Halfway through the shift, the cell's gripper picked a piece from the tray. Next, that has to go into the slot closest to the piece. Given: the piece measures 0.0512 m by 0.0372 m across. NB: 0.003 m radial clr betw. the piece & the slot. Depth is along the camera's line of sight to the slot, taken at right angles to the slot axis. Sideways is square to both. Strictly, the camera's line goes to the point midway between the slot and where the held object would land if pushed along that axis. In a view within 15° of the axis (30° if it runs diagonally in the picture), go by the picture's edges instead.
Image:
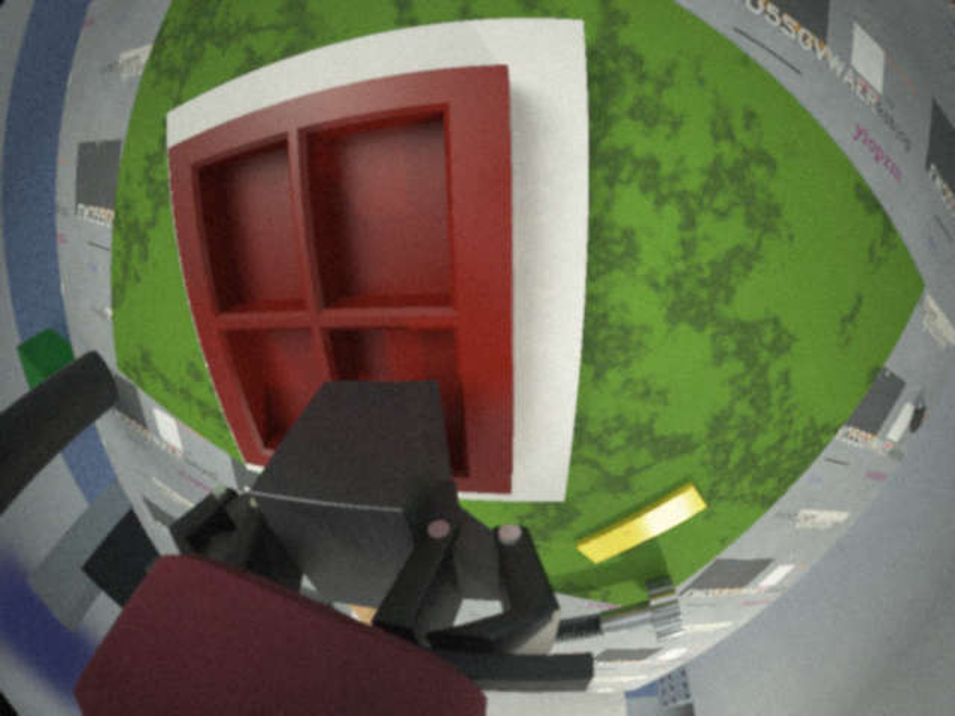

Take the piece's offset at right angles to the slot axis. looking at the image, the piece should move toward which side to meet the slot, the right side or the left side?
the left side
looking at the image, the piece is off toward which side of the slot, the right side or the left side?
the right side
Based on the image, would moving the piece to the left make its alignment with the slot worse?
No
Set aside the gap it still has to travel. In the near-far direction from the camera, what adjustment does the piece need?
Move it nearer the camera.
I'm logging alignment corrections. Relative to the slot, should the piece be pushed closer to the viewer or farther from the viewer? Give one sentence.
It should be pushed closer to the viewer.
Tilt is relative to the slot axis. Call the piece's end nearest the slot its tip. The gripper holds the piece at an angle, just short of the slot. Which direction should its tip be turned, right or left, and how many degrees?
Right, 4 degrees
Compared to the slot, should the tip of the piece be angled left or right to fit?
Right.
